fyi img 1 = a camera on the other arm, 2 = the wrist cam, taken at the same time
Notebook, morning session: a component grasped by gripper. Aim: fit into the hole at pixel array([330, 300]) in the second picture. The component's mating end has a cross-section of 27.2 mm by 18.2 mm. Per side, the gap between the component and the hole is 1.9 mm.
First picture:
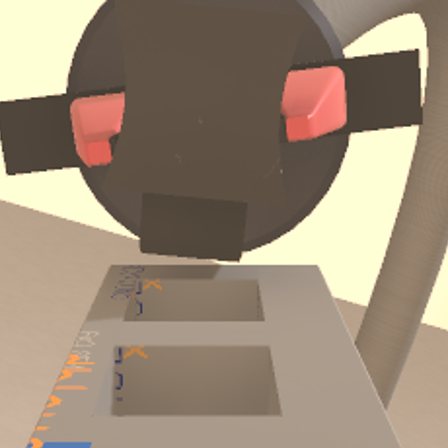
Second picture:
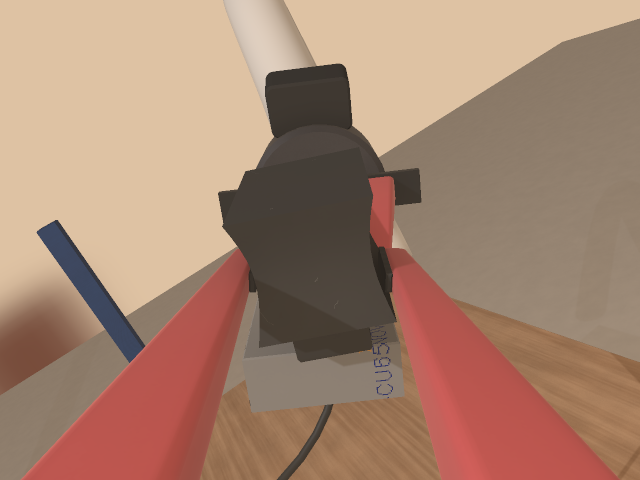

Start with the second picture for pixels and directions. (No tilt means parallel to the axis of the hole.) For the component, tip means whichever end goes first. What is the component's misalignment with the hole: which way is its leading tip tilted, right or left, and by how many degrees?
Right, 6 degrees
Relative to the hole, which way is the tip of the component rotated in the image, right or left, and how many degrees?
Right, 6 degrees
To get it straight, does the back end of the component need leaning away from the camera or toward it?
Away from the camera
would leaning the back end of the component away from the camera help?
yes
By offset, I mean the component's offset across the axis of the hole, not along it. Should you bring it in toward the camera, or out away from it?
Out away from it
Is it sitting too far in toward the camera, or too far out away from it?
Too far in toward the camera
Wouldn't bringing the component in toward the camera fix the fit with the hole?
No
